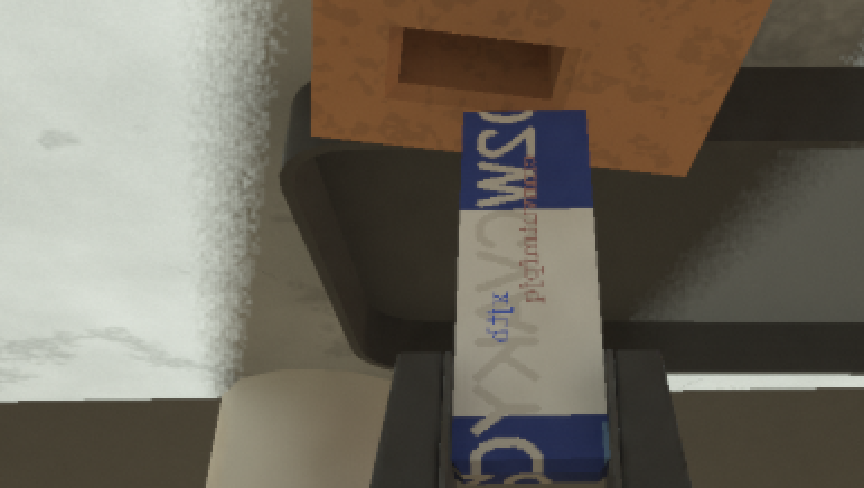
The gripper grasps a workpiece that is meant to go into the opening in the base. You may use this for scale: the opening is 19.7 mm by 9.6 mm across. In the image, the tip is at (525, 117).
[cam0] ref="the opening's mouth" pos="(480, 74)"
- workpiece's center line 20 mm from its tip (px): (527, 255)
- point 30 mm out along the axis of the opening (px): (473, 280)
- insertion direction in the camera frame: [0.00, -0.80, 0.60]
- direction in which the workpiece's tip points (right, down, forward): [-0.01, -0.80, 0.60]
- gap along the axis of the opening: 6 mm
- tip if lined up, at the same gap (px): (479, 111)
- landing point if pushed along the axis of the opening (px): (524, 80)
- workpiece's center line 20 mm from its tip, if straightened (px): (525, 255)

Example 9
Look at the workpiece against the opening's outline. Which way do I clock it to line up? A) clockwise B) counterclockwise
A

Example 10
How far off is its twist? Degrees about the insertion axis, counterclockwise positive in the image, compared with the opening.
+11

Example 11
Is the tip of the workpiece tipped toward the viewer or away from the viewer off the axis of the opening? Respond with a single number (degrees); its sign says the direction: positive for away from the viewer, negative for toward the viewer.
0
